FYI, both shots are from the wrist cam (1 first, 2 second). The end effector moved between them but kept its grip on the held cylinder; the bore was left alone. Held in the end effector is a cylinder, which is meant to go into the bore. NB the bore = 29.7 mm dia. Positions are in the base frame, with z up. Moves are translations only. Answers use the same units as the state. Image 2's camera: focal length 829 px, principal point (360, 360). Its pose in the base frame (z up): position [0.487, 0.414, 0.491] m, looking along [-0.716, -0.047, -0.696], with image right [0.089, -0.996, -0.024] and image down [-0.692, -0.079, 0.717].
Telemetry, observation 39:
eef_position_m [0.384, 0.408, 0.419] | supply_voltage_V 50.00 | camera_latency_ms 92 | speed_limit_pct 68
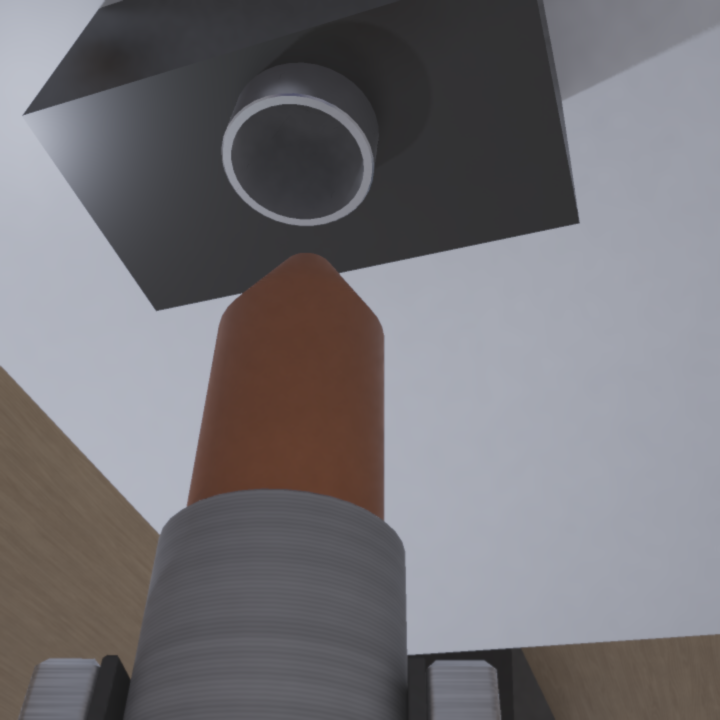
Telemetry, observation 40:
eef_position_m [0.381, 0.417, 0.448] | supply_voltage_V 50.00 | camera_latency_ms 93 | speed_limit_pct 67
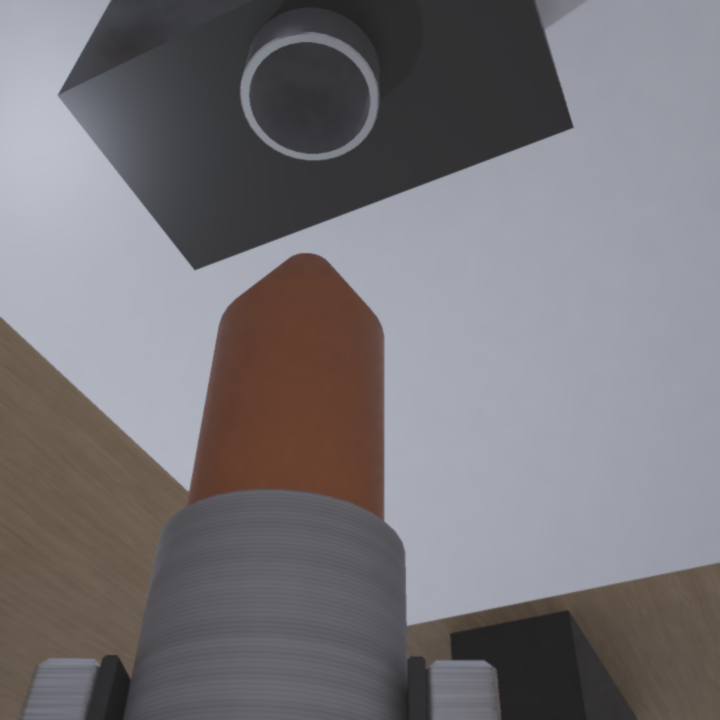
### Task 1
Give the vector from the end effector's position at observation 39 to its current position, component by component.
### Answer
[-0.003, 0.009, 0.029]
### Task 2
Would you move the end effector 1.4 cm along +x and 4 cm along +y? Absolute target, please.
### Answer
[0.395, 0.457, 0.448]
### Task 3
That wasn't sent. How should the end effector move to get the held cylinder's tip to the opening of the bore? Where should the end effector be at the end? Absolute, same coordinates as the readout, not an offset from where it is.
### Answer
[0.380, 0.421, 0.382]
